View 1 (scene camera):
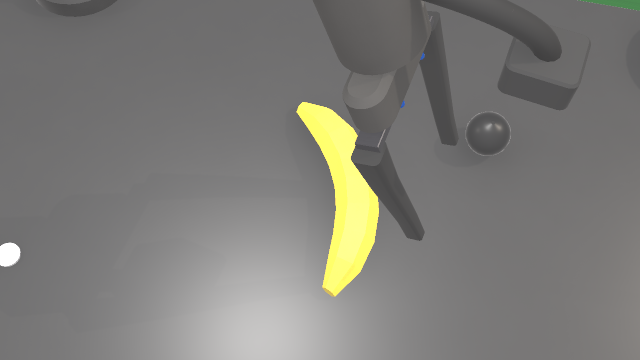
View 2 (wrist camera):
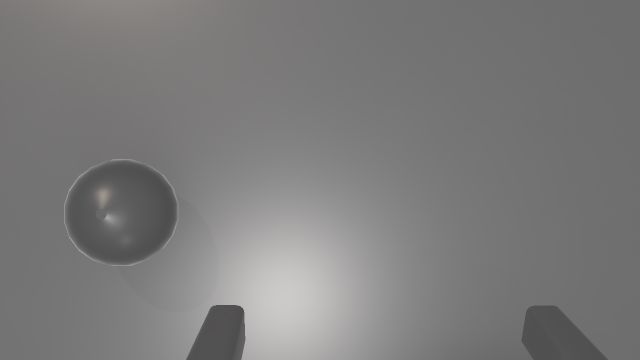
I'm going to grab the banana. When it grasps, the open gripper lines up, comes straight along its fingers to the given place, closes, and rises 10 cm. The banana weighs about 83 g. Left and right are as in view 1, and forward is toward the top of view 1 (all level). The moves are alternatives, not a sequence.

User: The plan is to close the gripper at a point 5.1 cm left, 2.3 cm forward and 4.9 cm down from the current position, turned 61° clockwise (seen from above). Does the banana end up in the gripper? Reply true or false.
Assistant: true

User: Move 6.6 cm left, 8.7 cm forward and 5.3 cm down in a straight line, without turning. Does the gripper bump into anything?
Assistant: Yes.

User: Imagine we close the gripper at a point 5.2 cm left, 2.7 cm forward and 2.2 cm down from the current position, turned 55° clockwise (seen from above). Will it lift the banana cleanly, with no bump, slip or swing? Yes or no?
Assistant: No

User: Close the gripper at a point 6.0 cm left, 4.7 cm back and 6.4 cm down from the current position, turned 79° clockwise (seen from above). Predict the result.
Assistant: A finger hits the table on the way in.

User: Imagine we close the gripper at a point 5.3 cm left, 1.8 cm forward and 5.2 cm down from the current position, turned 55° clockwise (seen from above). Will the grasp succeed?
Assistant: Yes
